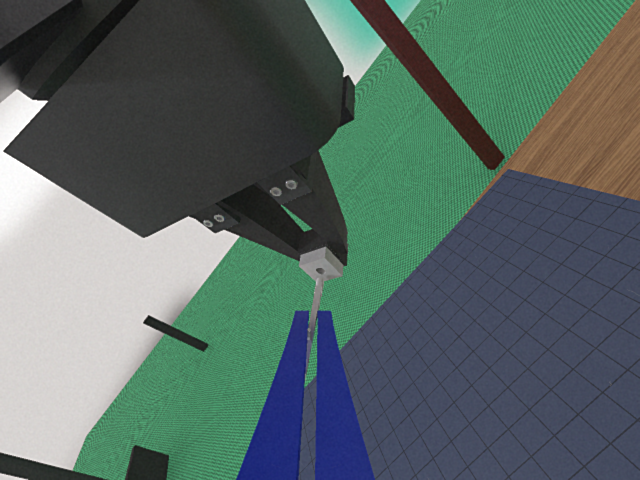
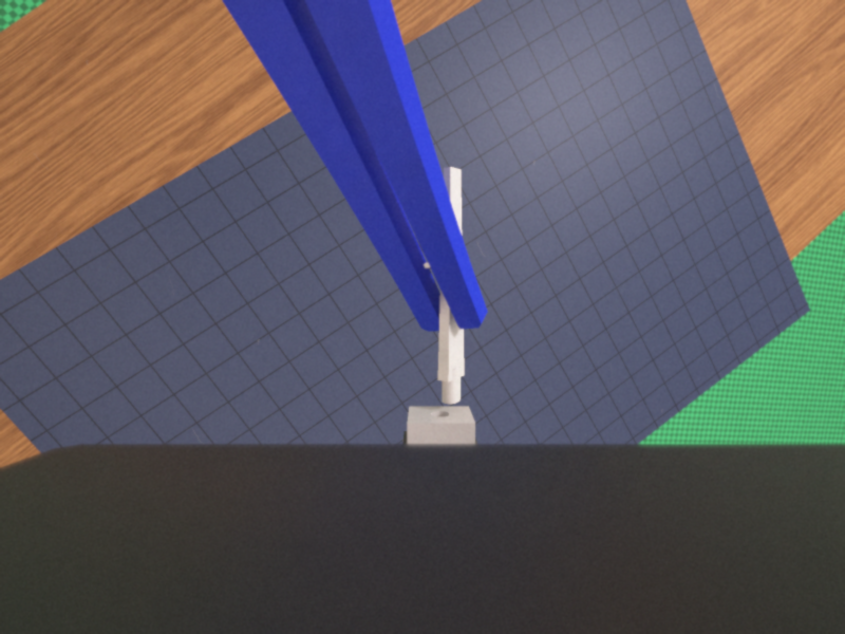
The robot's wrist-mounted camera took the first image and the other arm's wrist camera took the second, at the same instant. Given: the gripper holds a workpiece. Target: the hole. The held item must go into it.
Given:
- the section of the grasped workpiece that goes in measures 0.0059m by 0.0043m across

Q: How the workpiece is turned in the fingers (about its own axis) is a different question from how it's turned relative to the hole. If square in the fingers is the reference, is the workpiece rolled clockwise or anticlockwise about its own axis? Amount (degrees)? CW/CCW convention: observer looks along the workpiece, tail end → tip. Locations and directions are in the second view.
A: Clockwise, 1°
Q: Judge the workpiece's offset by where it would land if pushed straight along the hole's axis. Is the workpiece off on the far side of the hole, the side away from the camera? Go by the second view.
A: Yes
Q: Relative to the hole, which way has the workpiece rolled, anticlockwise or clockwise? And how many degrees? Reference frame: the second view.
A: Clockwise, 34°
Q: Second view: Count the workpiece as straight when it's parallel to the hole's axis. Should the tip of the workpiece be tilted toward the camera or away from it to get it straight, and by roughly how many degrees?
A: Toward the camera, 4°
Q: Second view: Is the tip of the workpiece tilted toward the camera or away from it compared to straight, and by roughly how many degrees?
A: Away from the camera, 4°
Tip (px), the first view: [320, 280]
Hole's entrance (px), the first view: [320, 271]
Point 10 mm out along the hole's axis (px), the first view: [318, 286]
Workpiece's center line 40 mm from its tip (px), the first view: [308, 346]
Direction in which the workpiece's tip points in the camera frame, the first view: [0.15, -0.71, 0.69]
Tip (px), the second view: [451, 401]
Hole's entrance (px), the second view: [440, 414]
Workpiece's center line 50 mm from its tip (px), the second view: [452, 217]
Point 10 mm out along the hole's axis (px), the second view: [440, 376]
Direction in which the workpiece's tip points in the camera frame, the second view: [0.00, 0.99, 0.13]
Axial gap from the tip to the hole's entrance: 2 mm
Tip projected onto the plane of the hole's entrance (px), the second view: [451, 409]
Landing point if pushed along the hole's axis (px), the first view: [320, 277]
